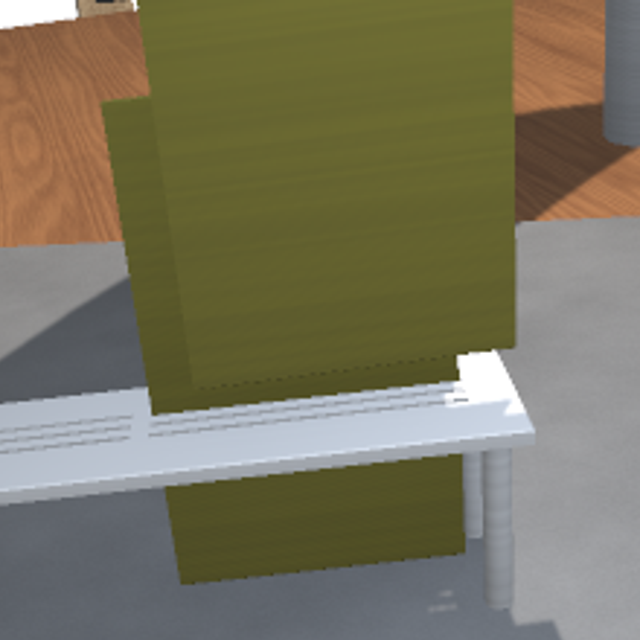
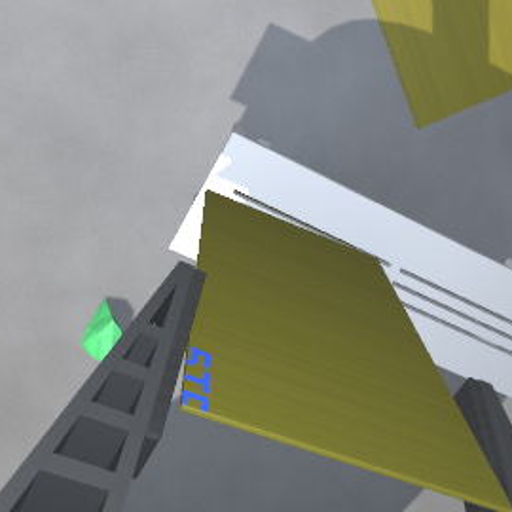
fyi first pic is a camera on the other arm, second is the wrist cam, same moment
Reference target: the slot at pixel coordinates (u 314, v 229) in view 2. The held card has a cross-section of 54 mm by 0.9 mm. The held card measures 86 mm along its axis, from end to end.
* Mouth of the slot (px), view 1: (308, 417)
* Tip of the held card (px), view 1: (355, 368)
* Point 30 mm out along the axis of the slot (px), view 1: (290, 238)
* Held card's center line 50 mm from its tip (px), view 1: (329, 40)
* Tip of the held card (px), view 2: (294, 225)
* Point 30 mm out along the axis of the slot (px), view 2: (331, 277)
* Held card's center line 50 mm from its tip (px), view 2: (320, 323)
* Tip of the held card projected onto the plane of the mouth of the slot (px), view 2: (291, 215)
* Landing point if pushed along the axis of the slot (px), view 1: (359, 413)
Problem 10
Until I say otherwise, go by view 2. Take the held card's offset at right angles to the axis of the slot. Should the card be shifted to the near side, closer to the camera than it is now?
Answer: No
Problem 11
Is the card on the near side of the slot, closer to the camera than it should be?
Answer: Yes
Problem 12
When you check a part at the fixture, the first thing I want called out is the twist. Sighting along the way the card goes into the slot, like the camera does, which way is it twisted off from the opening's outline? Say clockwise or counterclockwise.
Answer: counterclockwise
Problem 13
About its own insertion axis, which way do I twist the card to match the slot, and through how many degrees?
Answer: Clockwise, through 3 degrees.
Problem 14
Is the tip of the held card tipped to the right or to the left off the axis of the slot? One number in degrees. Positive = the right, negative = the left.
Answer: 0
